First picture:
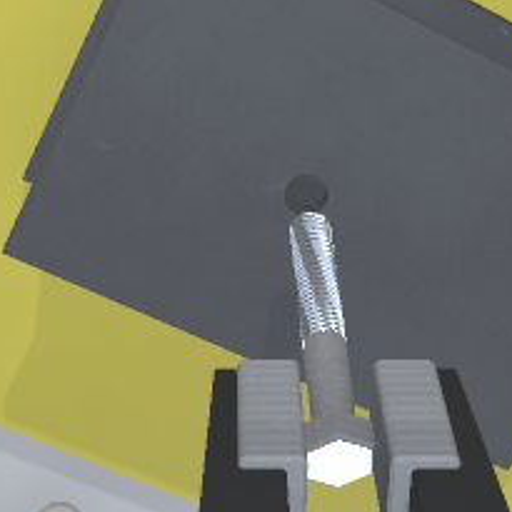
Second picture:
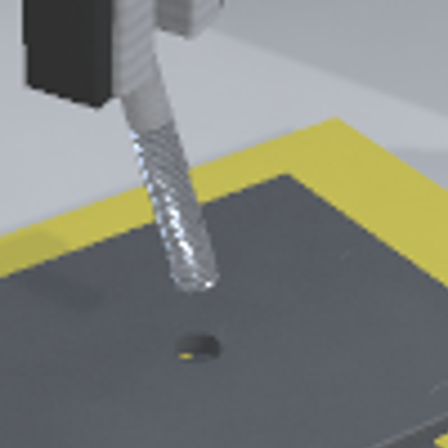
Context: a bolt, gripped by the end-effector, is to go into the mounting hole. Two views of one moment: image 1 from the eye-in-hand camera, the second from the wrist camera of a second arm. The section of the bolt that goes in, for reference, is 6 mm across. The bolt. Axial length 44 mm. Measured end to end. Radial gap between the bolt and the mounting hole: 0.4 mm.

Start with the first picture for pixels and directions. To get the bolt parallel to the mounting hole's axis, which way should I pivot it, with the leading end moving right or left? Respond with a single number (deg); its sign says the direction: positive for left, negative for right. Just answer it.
0

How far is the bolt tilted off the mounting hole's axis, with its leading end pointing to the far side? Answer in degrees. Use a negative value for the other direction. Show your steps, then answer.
If it were straight, the bolt would be seen about 26° from end-on
It's seen about 42° from end-on
Its tail end leans 42 - 26 = 16° to the far side, so its leading end points to the near side
Answer: -16
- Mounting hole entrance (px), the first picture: (306, 194)
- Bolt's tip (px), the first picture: (309, 226)
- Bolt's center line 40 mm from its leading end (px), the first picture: (335, 437)
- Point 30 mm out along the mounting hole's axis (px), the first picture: (317, 289)
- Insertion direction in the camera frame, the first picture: [0.00, -0.57, 0.82]
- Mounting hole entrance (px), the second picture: (197, 347)
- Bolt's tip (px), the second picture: (198, 281)
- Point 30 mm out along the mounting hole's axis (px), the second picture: (199, 154)
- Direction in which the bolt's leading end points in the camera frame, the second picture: [0.27, 0.81, 0.52]
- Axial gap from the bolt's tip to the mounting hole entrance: 10.8 mm
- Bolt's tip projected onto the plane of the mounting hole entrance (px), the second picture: (197, 347)
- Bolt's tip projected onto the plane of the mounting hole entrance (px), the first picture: (306, 194)
